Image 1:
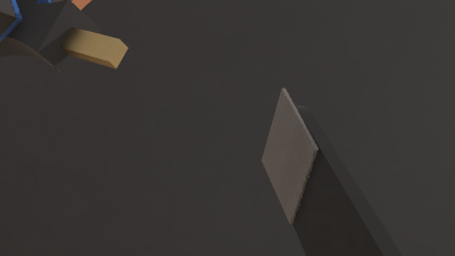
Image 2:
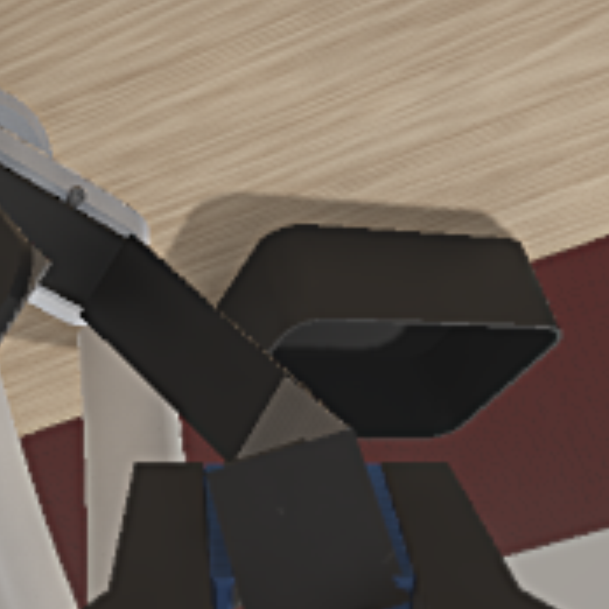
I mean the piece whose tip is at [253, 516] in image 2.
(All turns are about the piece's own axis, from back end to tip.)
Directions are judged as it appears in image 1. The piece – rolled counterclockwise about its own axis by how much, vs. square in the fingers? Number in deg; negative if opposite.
-15.9

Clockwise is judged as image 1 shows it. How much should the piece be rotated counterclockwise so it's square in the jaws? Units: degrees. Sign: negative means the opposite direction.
15.9

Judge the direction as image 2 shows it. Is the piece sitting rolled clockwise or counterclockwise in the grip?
counterclockwise
